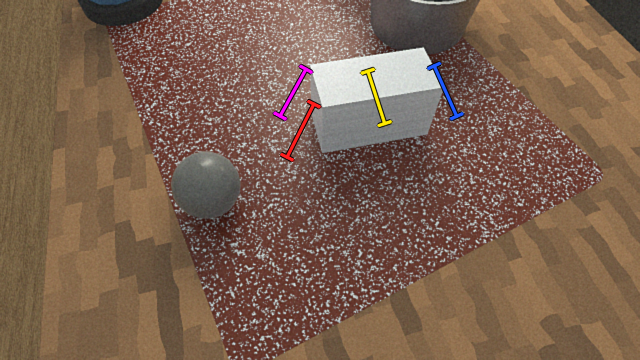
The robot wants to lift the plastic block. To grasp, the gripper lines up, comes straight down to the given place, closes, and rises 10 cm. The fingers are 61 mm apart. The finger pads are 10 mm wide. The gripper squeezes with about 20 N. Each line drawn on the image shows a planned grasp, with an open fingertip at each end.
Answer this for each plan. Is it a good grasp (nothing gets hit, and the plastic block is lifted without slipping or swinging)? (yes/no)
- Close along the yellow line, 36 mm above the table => yes
